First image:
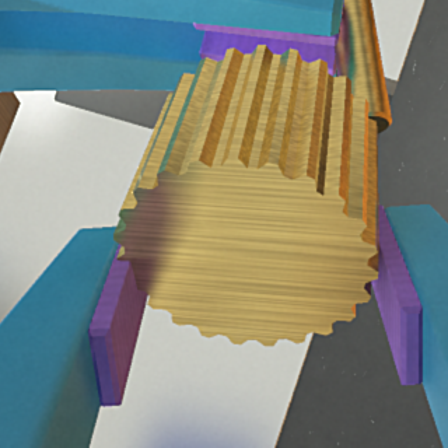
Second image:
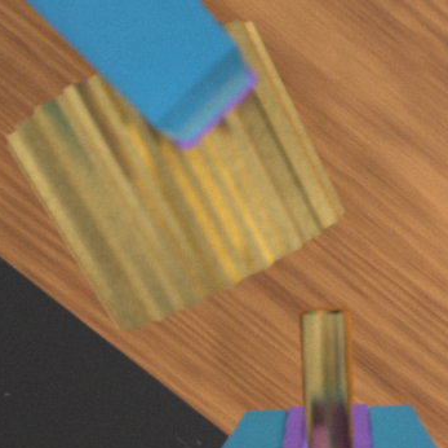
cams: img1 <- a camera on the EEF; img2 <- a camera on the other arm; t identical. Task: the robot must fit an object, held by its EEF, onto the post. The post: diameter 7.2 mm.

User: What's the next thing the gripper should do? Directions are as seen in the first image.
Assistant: Swing the object's back end 7° right and 25° away from the camera, pivoting on its leading end. Shift the object 1.43 cm right and 1.13 cm away from the camera. Then guide it straight on.
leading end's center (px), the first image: (268, 139)
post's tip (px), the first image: (368, 126)
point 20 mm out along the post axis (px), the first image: (387, 253)
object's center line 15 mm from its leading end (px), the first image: (253, 217)
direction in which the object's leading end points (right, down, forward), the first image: [0.12, -0.58, 0.81]
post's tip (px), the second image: (324, 308)
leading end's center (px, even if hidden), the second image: (232, 267)
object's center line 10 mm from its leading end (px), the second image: (190, 188)
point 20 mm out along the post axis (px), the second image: (318, 163)
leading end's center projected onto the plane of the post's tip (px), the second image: (235, 322)
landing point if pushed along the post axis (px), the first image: (265, 98)
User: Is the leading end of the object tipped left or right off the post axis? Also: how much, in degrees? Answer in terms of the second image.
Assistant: 25° right
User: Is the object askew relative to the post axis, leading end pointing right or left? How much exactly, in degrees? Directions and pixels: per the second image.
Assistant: 25° right
